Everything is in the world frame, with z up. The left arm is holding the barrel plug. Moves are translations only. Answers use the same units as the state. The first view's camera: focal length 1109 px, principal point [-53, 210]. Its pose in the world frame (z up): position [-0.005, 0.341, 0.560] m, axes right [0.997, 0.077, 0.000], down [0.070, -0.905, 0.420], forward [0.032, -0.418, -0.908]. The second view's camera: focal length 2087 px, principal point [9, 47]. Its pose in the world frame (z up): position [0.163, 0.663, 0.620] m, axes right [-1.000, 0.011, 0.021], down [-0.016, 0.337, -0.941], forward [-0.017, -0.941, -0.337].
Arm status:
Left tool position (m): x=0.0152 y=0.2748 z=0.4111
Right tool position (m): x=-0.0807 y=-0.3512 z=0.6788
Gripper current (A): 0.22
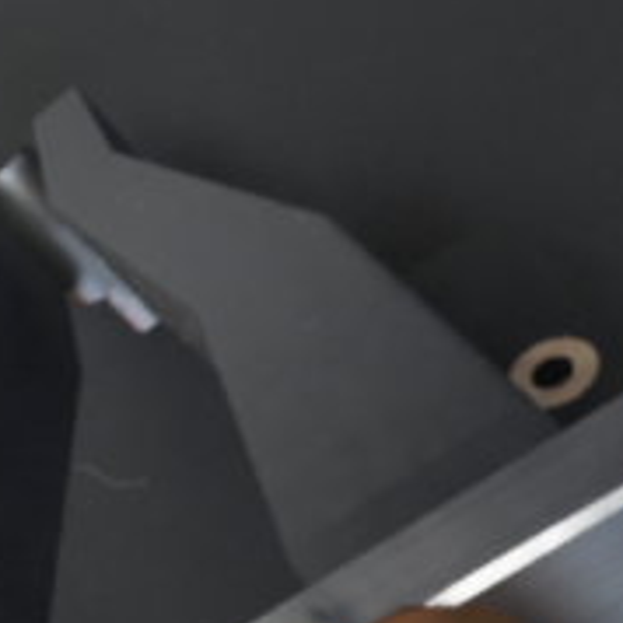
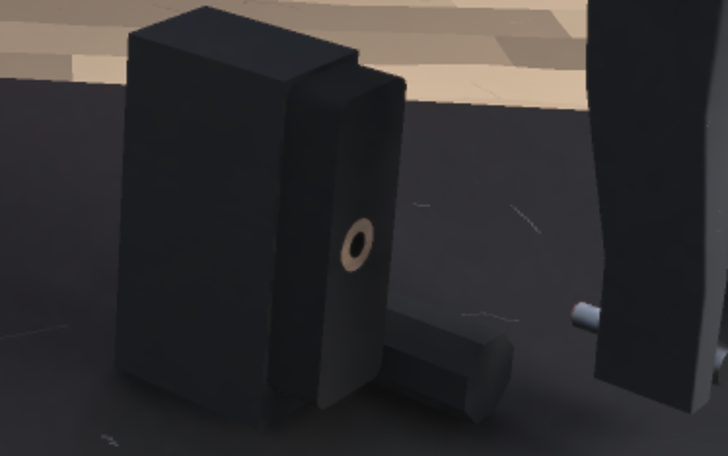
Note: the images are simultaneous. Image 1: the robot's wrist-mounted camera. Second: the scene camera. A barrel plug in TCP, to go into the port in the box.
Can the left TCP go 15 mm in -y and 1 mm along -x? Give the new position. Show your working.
Now at x=0.0152 y=0.2748 z=0.4111
Move by x=-0.0010 y=-0.0150 z=0.0000
x: 0.0152 - 0.0010 = 0.0142
y: 0.2748 - 0.0150 = 0.2598
z: 0.4111 + 0.0000 = 0.4111
=> x=0.0142 y=0.2598 z=0.4111

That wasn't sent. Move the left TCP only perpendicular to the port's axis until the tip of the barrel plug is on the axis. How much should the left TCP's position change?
x=0.0268 y=0.0283 z=0.0185

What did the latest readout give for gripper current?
0.22 A
